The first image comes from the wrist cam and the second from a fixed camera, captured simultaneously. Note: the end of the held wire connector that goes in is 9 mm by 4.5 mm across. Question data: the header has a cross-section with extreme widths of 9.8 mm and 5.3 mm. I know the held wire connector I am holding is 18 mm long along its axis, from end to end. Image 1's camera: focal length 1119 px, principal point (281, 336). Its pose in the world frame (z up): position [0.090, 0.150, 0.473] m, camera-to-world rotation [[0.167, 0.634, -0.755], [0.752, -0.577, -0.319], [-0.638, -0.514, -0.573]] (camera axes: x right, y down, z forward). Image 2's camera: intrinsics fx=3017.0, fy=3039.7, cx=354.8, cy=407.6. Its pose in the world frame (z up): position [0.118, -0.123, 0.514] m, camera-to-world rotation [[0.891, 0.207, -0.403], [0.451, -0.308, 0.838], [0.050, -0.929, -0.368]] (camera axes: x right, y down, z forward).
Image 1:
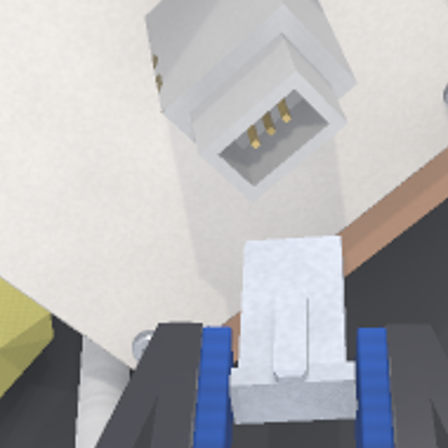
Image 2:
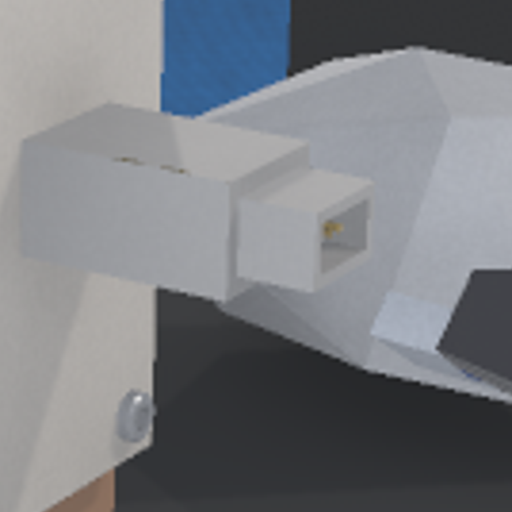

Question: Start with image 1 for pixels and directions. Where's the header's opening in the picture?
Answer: (273, 139)
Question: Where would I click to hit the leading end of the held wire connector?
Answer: (294, 253)
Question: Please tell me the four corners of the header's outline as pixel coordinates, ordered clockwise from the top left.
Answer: (217, 154), (294, 88), (329, 123), (253, 186)
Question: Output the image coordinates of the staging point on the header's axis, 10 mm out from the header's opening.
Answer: (291, 195)
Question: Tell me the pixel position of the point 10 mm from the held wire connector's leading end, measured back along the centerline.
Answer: (294, 330)
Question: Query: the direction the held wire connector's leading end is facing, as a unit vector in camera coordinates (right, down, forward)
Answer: [0.01, -0.73, 0.68]
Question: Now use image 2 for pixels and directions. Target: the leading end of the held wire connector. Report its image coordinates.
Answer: (399, 327)
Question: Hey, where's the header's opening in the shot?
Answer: (344, 236)
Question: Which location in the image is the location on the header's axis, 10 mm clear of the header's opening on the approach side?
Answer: (438, 255)
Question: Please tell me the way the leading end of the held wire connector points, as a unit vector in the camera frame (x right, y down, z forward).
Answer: [-0.78, -0.24, 0.58]
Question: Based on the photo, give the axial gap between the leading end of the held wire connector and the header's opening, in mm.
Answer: 8.5
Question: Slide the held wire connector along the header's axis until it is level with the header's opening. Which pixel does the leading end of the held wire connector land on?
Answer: (320, 310)
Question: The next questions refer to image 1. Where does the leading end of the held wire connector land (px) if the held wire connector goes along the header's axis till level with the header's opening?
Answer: (279, 205)
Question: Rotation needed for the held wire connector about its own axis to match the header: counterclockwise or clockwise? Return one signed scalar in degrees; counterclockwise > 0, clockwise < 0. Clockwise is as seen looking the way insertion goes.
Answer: 34
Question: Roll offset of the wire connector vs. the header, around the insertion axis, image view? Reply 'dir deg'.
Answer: cw 34
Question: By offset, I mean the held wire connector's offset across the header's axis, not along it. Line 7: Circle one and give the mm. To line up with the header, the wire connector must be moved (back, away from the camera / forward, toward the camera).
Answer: Forward, toward the camera, 7.5 mm
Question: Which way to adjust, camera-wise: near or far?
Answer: Near.
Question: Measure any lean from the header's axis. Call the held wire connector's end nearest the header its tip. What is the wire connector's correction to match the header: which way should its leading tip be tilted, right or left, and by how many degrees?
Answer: Left, 12 degrees
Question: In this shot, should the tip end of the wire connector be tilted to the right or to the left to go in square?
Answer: It should be tilted to the left.
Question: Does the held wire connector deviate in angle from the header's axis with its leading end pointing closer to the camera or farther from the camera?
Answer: Closer
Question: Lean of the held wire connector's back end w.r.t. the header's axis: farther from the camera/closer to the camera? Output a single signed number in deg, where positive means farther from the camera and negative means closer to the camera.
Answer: 4
